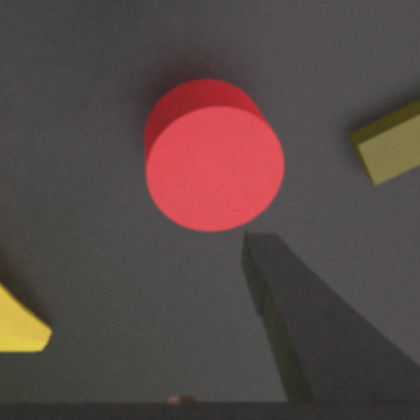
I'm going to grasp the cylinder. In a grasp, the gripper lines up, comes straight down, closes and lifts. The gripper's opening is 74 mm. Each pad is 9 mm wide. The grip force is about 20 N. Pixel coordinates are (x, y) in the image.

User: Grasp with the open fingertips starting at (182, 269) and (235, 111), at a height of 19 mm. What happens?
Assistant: A finger hits the cylinder on the way in.
